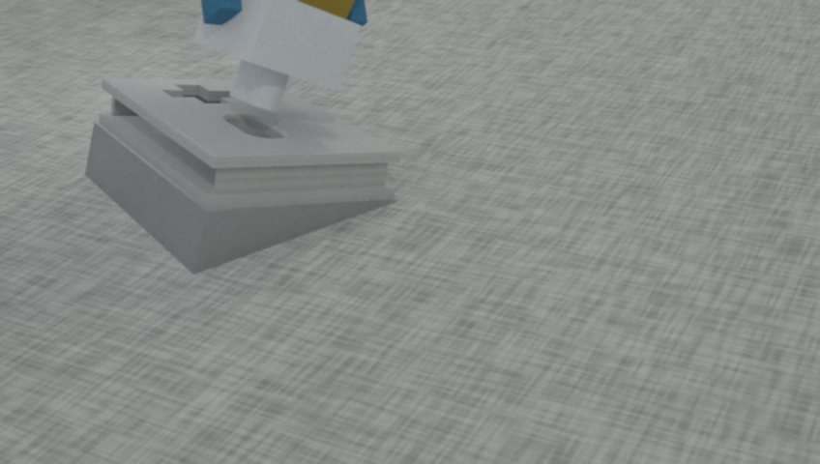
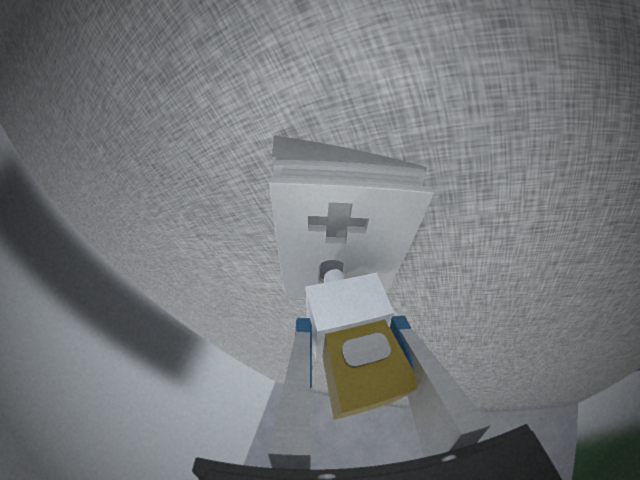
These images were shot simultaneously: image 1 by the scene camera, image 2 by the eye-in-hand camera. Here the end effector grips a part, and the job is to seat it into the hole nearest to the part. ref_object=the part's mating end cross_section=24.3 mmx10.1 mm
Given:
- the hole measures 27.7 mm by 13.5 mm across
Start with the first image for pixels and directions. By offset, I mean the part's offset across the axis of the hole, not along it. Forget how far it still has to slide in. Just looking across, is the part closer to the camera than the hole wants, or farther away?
farther away
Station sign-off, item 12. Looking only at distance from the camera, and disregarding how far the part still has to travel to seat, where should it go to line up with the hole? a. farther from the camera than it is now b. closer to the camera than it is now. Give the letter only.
b
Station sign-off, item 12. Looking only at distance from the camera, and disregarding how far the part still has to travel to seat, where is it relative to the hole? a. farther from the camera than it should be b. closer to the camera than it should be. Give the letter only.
a
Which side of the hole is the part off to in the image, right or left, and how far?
Left, 1.5 mm
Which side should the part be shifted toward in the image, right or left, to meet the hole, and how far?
Right, 1.5 mm
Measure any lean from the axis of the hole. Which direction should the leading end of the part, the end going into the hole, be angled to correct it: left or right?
right
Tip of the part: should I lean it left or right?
Right.
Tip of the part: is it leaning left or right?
Left.
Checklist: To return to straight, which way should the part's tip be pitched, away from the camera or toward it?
The tip should be pitched 10.5° away from the camera.
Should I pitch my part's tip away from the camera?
Yes.
